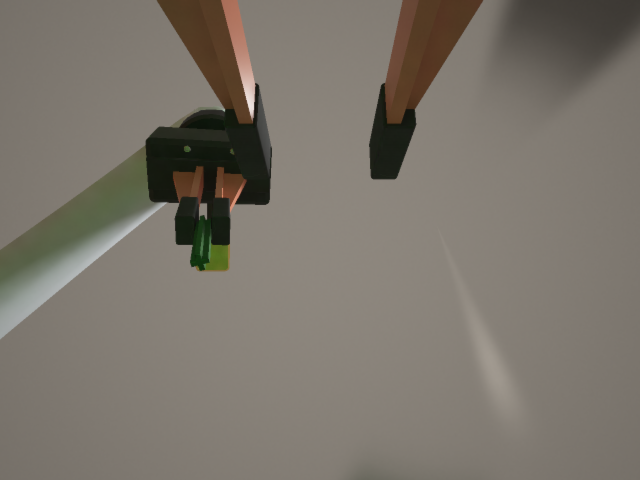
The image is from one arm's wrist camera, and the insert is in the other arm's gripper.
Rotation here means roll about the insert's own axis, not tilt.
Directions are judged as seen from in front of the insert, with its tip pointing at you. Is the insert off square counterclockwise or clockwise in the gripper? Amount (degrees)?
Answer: 16° counterclockwise
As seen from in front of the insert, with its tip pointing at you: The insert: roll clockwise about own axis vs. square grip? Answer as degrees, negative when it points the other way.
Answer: -16
